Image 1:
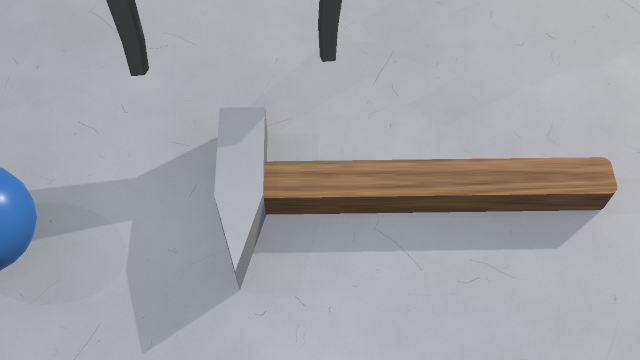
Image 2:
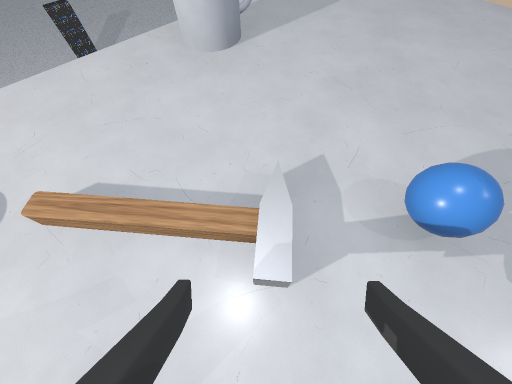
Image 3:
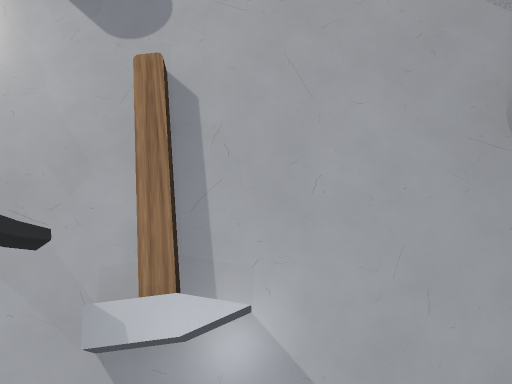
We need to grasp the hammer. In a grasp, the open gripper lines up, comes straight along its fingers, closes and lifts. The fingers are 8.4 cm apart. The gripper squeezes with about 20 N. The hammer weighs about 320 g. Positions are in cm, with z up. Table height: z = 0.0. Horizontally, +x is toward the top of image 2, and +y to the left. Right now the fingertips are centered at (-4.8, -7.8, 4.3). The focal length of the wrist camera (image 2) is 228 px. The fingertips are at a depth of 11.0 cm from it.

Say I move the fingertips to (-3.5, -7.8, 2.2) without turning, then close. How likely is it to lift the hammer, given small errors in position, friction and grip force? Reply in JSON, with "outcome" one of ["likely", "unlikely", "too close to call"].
{"outcome": "too close to call"}

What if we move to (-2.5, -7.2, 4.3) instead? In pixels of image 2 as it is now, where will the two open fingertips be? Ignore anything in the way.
(186, 247) and (344, 248)

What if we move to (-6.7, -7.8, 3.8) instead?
(188, 341) and (371, 343)

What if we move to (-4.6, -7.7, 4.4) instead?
(190, 291) and (363, 292)
